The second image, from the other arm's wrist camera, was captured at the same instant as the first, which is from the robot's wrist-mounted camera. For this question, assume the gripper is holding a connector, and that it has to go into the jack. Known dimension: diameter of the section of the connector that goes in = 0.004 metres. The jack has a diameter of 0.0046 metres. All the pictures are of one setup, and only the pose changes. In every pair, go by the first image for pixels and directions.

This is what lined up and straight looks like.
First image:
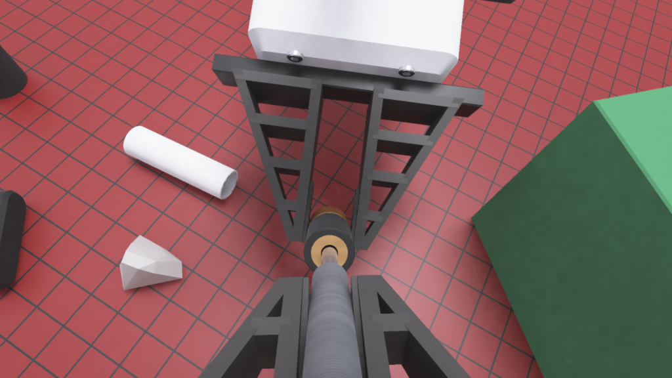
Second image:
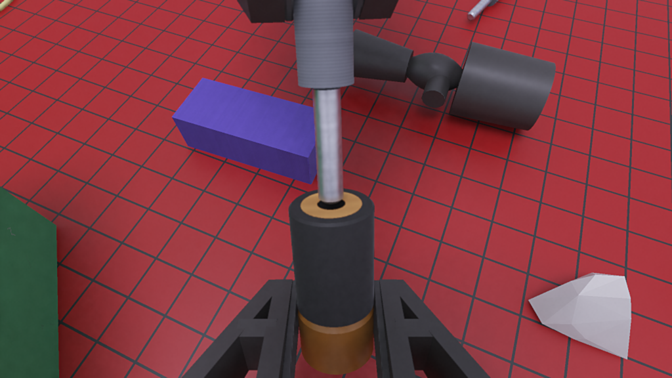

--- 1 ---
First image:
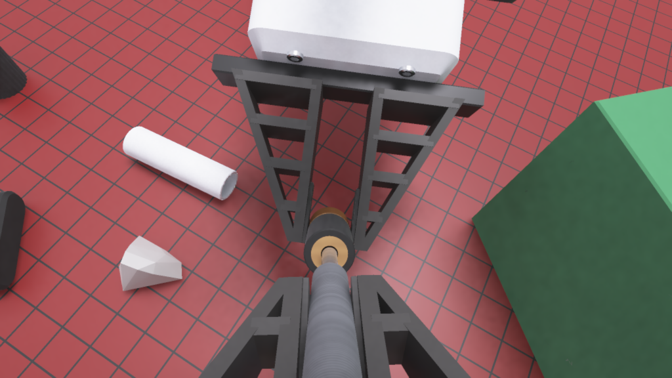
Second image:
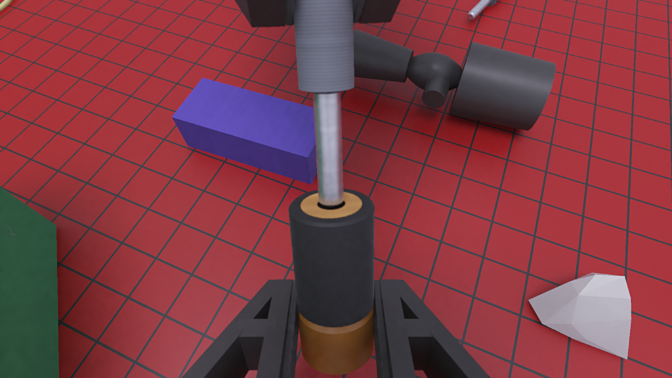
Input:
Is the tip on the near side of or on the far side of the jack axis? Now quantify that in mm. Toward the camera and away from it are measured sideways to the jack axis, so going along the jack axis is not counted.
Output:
0.0 mm

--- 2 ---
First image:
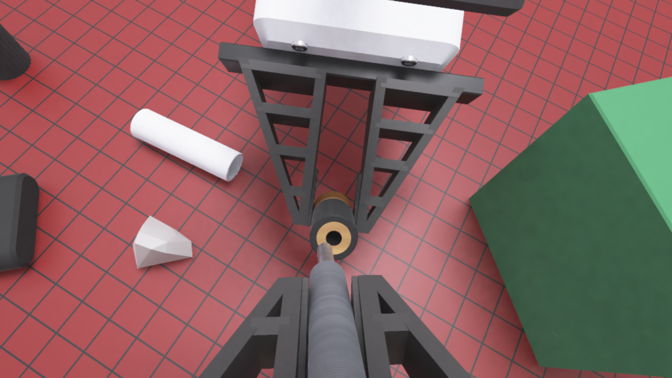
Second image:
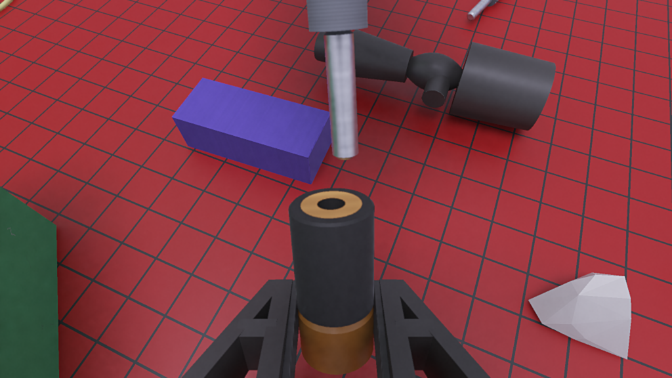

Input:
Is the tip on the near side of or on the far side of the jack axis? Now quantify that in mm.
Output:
0.1 mm to the far side

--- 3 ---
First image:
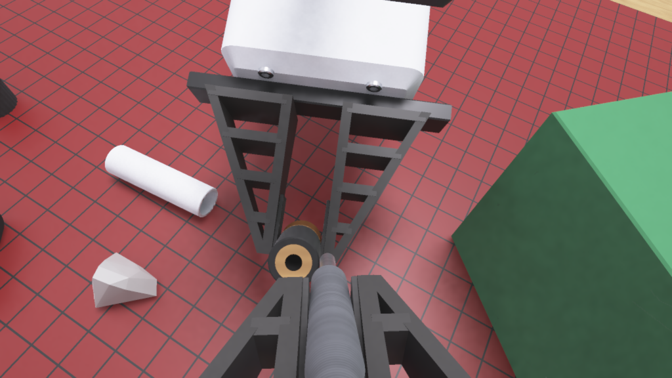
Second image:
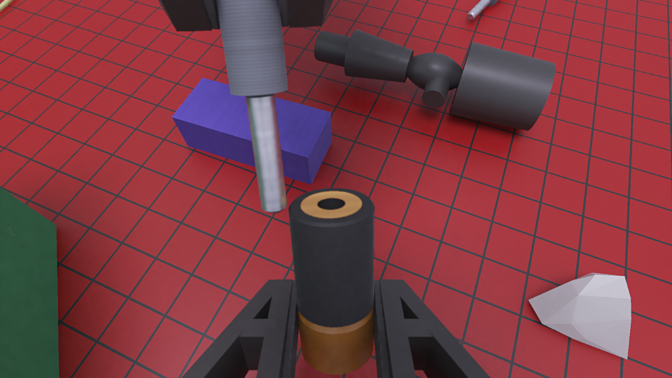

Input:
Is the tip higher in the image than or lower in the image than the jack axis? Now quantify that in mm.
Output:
0.7 mm higher

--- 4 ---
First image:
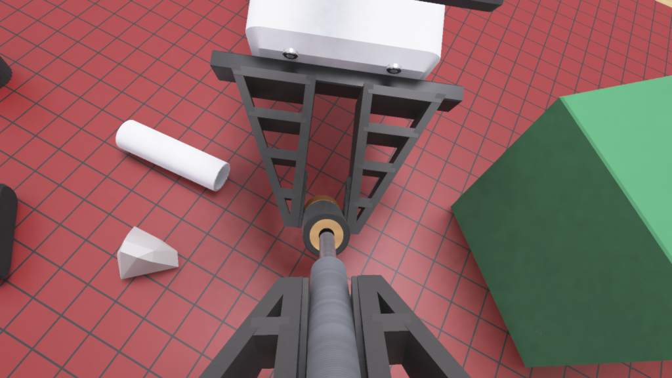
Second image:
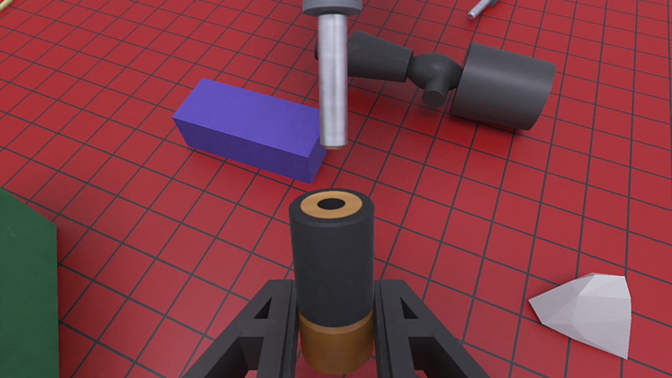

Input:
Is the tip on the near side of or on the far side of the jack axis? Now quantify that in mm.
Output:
2.2 mm to the near side

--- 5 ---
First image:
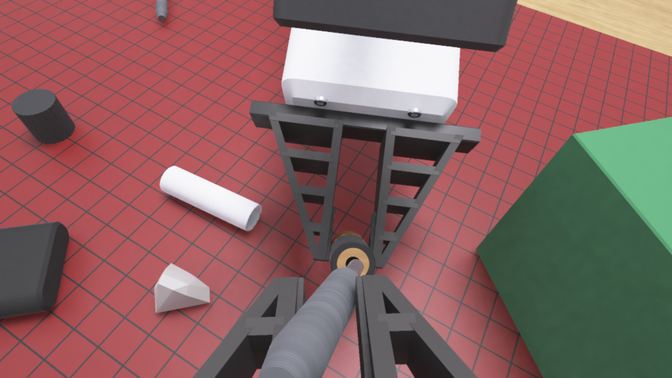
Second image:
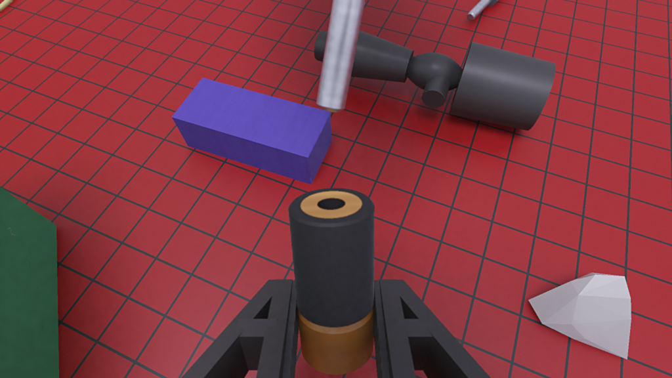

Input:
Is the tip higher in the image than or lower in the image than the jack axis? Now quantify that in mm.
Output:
2.4 mm higher
